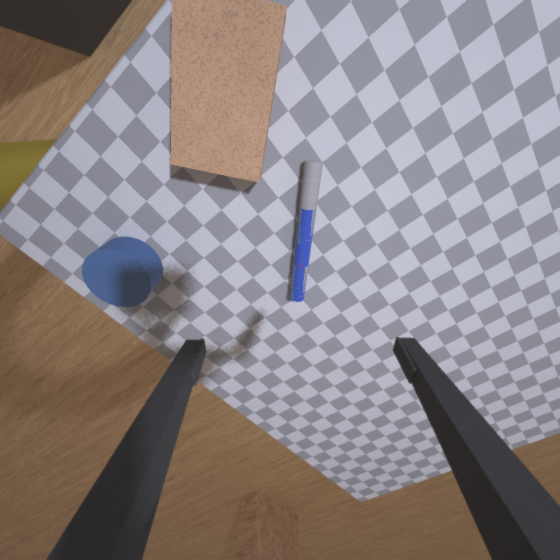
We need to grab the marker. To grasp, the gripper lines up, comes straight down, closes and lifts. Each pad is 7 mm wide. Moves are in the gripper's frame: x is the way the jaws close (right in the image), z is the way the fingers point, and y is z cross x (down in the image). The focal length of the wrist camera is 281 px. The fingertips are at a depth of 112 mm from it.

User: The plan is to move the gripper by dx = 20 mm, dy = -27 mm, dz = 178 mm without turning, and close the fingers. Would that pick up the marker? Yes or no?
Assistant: Yes
